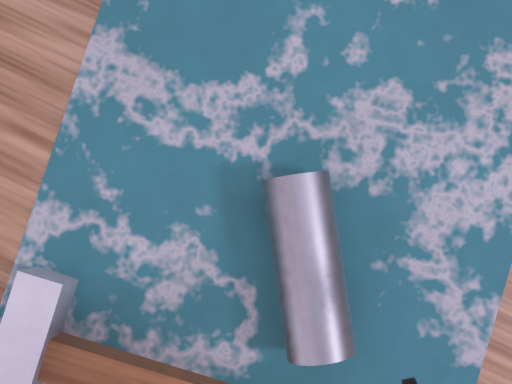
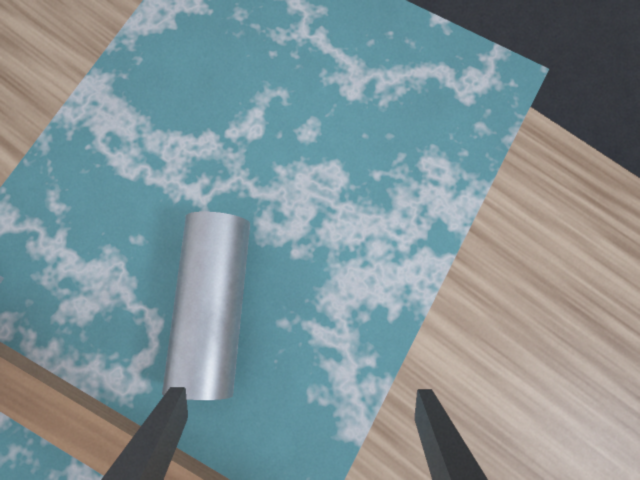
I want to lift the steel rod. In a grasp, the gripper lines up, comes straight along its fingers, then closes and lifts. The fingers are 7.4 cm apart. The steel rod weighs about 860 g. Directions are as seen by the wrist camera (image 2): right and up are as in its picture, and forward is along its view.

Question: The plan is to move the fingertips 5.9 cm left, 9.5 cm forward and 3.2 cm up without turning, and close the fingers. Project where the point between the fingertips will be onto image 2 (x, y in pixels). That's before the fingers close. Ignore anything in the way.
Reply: (200, 277)

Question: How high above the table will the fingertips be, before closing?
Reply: 3.6 cm

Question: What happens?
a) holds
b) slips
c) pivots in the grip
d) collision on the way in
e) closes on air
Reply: b

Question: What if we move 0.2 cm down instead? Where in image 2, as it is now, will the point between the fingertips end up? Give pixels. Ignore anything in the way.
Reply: (301, 409)

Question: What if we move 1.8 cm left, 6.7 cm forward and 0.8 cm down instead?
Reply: (269, 367)

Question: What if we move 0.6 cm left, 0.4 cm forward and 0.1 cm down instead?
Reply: (284, 400)

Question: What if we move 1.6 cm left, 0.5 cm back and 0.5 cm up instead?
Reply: (249, 394)

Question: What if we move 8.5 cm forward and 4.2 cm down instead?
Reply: (308, 422)

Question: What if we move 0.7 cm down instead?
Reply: (302, 423)

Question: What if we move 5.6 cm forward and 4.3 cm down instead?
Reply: (306, 451)
